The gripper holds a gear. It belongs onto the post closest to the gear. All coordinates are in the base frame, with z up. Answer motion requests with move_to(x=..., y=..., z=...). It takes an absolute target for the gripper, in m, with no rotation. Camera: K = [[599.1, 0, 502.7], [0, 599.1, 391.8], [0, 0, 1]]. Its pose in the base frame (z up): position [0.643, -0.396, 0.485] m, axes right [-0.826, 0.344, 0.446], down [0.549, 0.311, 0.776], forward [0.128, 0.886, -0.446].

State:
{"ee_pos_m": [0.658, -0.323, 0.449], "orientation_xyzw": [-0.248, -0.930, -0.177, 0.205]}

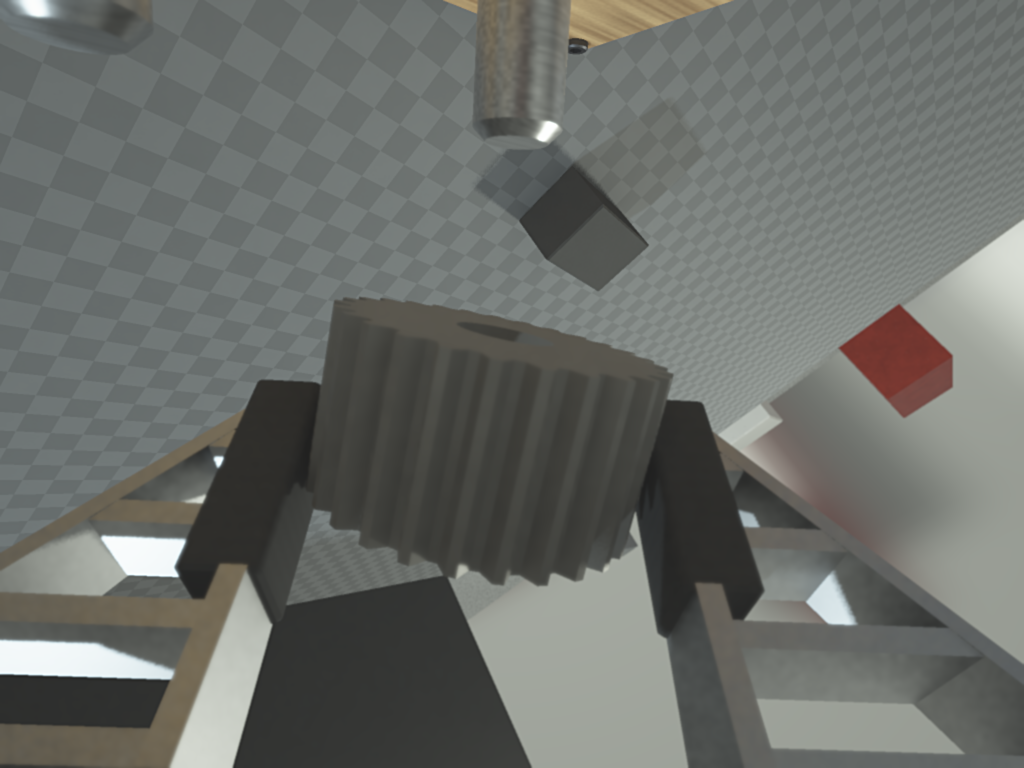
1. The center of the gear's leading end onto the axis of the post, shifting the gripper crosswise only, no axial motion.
move_to(x=0.658, y=-0.321, z=0.448)

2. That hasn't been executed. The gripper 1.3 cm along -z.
move_to(x=0.658, y=-0.323, z=0.436)
